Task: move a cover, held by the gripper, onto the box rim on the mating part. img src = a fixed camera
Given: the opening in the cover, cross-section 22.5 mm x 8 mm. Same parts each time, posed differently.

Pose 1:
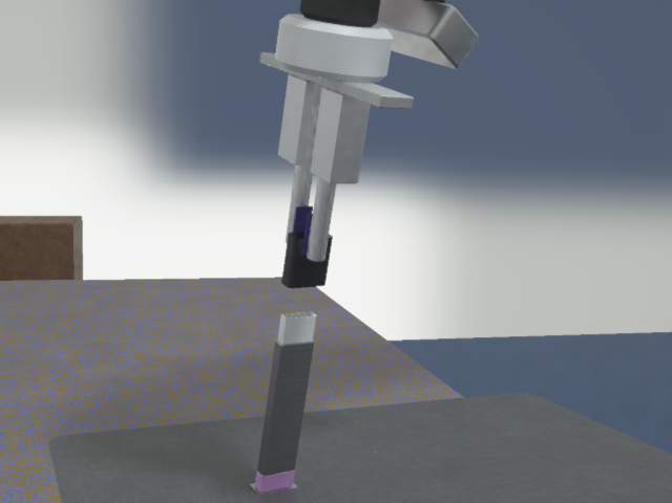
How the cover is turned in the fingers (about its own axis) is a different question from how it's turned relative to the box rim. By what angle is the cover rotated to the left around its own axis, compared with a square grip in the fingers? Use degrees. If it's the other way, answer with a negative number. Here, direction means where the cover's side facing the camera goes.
0.0
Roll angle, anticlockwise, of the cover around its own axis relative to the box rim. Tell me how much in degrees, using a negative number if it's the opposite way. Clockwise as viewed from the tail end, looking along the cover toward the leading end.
0.0
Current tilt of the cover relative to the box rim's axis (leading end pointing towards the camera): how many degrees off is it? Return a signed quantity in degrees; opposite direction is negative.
0.0
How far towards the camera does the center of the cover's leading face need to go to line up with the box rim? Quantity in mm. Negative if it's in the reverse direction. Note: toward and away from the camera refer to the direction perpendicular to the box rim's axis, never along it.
0
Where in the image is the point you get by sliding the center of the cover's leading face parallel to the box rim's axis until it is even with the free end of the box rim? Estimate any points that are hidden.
(298, 315)

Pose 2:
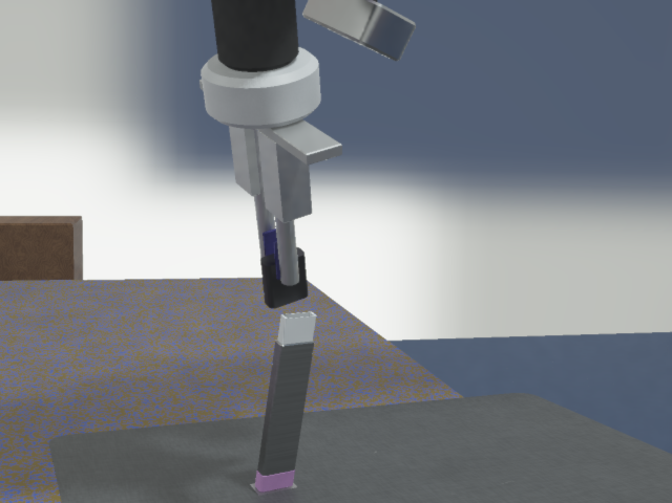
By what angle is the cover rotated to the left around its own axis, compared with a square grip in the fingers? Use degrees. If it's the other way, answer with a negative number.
1.3
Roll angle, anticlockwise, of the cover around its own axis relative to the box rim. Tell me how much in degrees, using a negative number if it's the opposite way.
-1.3
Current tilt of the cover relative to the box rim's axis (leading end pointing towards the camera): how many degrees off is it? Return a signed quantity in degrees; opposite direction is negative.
-13.4
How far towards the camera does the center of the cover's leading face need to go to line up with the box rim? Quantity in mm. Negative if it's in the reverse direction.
13
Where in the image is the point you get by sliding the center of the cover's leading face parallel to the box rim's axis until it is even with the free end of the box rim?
(285, 305)

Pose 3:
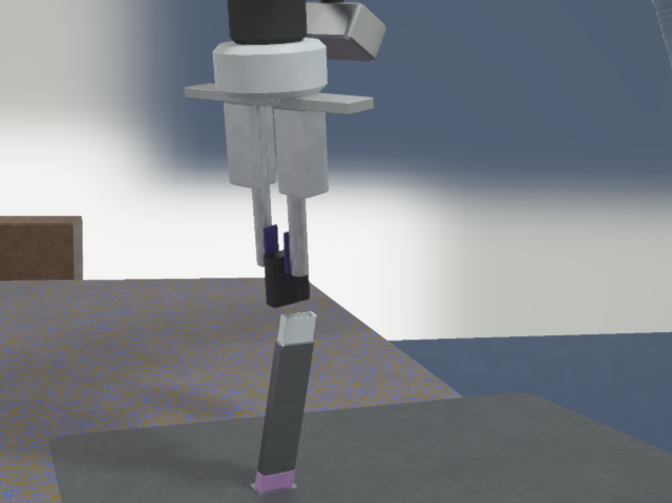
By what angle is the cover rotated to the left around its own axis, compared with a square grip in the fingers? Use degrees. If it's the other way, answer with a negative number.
14.5
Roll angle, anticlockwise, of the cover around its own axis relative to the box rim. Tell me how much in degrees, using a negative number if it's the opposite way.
2.1
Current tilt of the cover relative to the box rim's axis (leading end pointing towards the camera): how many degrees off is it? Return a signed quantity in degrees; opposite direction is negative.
0.1
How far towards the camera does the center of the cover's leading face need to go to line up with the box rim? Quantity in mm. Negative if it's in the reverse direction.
2
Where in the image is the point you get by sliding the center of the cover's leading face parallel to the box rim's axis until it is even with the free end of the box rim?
(286, 312)
